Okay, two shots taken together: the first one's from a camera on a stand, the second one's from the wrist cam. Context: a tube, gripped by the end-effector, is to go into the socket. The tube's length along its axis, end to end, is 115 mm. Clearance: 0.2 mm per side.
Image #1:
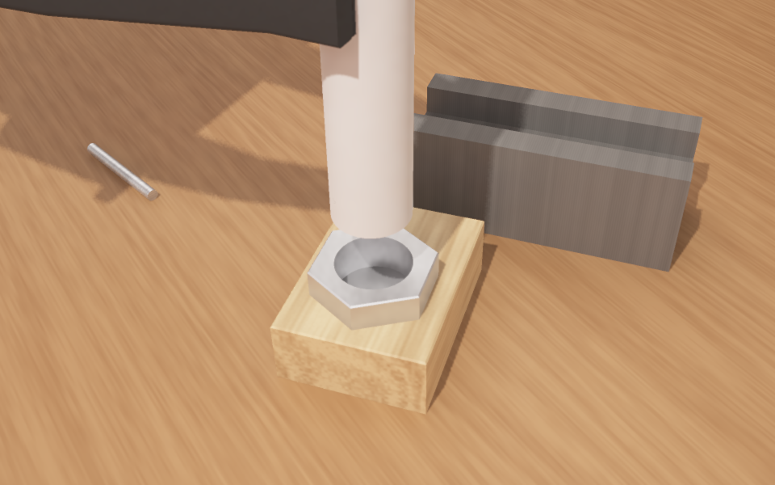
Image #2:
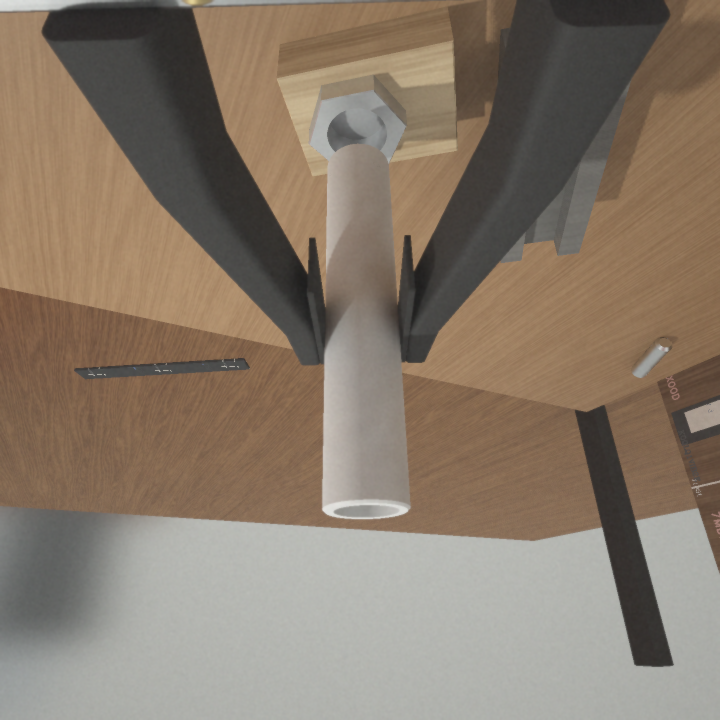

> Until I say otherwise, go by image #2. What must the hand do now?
It's lined up and straight, so push it straight in.

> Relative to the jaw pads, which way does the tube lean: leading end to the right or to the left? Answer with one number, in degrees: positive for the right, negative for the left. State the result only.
0
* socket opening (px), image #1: x=373, y=261
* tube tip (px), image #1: x=371, y=211
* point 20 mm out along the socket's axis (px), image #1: x=371, y=204
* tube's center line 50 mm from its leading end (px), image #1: x=366, y=37
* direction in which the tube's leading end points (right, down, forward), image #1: [0.01, 0.75, 0.66]
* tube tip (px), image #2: x=358, y=169
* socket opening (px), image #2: x=357, y=135
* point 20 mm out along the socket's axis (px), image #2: x=358, y=175
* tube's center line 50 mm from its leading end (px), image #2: x=361, y=289
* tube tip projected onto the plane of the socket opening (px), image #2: x=357, y=135
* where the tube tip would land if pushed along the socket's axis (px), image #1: x=373, y=261
